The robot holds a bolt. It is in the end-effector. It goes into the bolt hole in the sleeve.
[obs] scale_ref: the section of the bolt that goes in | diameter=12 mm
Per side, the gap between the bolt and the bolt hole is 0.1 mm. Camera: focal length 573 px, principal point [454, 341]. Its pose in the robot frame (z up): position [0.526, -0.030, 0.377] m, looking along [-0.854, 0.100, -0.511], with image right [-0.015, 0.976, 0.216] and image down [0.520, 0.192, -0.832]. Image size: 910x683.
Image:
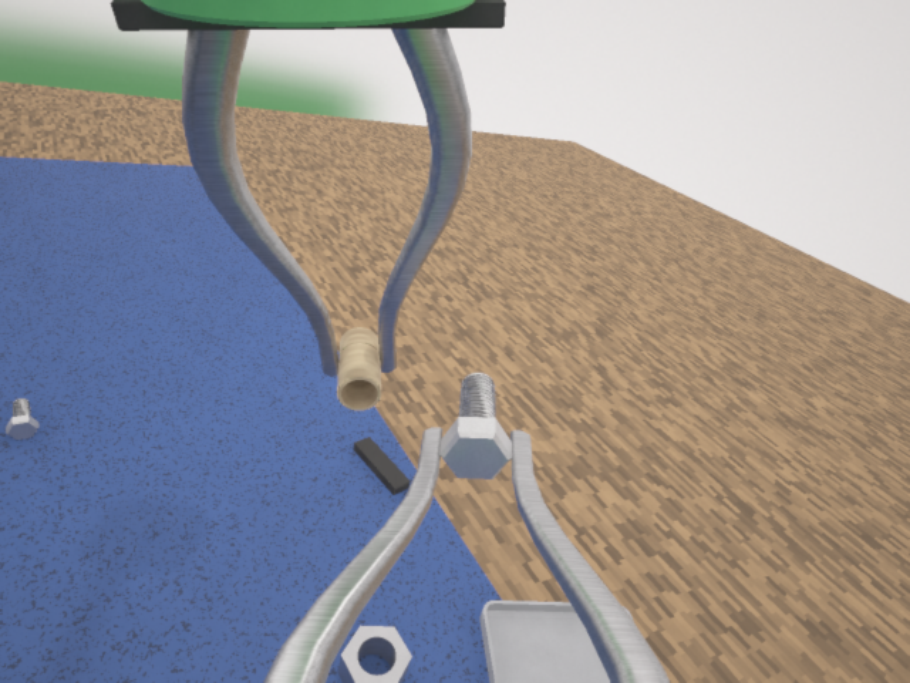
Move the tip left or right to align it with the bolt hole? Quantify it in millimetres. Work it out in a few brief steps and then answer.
Tip at [478, 385], bolt hole at [359, 394]
Gap along the axis ≈ 1.2 mm
Pushed straight in, it lands at [477, 383]
Its miss has a component of 118.3 px right
Scale that way ≈ 2.91 px/mm
Offset = 118.3 / 2.91 = 40.7 mm
So: left, 40.7 mm
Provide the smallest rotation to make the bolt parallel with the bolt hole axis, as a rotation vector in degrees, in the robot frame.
[0, -2, 11]
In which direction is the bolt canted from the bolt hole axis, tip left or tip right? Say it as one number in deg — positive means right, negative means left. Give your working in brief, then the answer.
Tip at [478, 385]
30 mm back along its center line: [476, 445]
If it were straight, that would be at [494, 445]
The difference has a component of 18.4 px left
At about 3.29 px/mm, that's 18.4 / 3.29 = 5.6 mm
Its tail end leans asin(5.6 / 30) = 11° that way, so its tip points right
So: 11
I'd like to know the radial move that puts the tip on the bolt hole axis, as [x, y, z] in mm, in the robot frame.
[6.1, -39.2, -9.1]
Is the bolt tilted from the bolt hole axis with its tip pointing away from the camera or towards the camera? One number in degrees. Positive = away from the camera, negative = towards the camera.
1
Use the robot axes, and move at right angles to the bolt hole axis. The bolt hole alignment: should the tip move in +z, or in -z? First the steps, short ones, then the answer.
Move right ≈ -40.6 mm, along [-0.15, 0.95, 0.29]
Move away from the camera ≈ -2.8 mm, along [-0.03, 0.29, -0.96]
z: -40.6 × 0.29 + -2.8 × -0.96 = -9.1 mm
So: -z
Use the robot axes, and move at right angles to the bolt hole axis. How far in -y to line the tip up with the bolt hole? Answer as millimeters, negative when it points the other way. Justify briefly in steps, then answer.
Move right ≈ -40.6 mm, along [-0.15, 0.95, 0.29]
Move away from the camera ≈ -2.8 mm, along [-0.03, 0.29, -0.96]
y: -40.6 × 0.95 + -2.8 × 0.29 = -39.4 mm
So: 39.4
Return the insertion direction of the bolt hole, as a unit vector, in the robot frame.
[-0.99, -0.15, -0.01]
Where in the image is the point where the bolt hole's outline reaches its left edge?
[341, 396]
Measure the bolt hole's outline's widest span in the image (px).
36 px
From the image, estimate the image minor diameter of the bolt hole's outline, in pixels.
28 px
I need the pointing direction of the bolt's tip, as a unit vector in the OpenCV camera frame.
[0.05, -0.54, 0.84]
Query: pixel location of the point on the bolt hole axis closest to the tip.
[359, 396]
